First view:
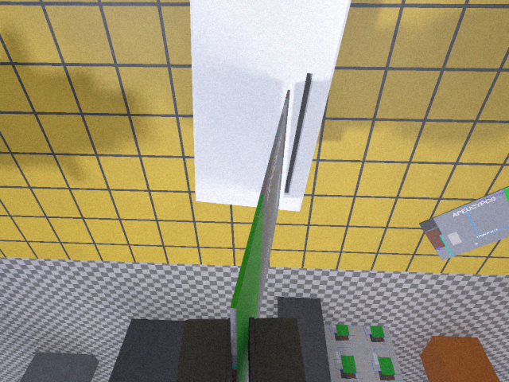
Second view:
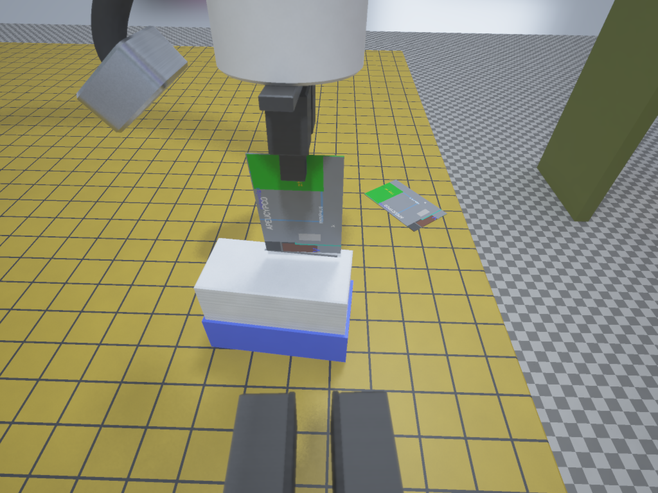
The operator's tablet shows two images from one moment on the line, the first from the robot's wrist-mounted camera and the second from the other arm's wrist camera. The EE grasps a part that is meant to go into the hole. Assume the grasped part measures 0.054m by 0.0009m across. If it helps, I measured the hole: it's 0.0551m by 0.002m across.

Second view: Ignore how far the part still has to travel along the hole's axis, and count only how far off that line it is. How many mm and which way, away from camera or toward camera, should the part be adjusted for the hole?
6 mm away from the camera.
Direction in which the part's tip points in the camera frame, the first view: [0.17, -0.60, 0.78]
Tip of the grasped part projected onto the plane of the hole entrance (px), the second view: (304, 258)
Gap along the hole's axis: 7 mm
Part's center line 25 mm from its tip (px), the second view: (301, 228)
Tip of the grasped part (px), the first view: (282, 155)
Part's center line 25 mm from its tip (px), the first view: (274, 194)
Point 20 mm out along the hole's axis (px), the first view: (299, 169)
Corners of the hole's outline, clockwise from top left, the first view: (307, 74), (312, 75), (288, 193), (284, 192)
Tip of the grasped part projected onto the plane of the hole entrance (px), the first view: (282, 147)

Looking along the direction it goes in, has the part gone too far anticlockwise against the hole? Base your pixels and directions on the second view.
Yes

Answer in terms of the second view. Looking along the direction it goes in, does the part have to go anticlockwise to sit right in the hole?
No

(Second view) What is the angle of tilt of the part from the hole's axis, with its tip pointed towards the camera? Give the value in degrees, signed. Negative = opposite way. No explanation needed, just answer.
-7

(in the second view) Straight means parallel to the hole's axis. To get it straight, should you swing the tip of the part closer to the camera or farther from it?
closer
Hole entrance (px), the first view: (296, 141)

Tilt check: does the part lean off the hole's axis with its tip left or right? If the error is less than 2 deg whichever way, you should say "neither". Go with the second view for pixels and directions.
neither
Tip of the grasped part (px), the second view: (303, 251)
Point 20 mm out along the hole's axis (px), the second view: (299, 232)
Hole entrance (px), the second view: (300, 252)
